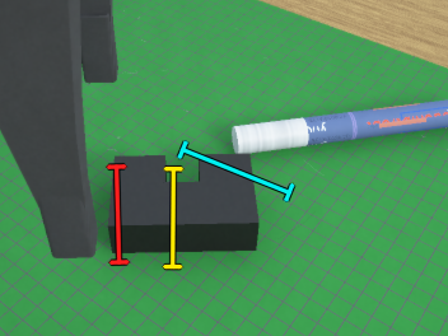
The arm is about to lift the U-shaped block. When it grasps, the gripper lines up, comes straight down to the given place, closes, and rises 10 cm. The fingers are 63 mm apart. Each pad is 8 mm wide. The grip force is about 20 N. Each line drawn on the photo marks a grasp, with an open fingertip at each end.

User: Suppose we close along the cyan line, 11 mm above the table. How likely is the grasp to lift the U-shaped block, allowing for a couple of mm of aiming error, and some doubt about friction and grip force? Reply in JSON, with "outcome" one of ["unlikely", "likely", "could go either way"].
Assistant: {"outcome": "unlikely"}
